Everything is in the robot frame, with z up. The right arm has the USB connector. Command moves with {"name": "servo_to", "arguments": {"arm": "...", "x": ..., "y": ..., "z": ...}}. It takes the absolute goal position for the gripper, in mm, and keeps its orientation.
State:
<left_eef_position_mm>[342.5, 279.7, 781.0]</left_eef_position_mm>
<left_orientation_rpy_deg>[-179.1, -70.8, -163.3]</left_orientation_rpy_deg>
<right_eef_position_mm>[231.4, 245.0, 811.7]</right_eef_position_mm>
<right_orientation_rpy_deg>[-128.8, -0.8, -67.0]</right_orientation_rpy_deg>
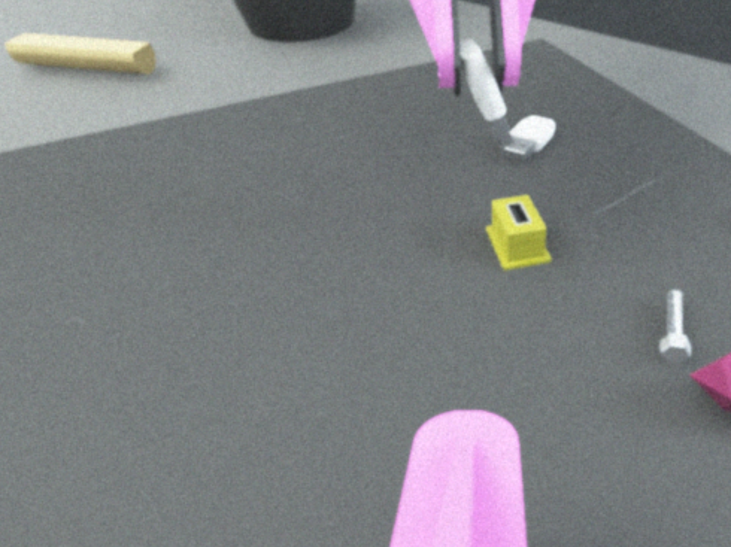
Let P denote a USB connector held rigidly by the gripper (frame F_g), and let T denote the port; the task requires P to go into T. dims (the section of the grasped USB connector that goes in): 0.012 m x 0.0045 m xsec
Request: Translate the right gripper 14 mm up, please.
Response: {"name": "servo_to", "arguments": {"arm": "right", "x": 231.4, "y": 245.0, "z": 825.7}}
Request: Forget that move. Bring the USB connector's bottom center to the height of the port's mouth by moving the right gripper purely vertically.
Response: {"name": "servo_to", "arguments": {"arm": "right", "x": 231.4, "y": 245.0, "z": 786.4}}
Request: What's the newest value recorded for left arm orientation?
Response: [-179.1, -70.8, -163.3]
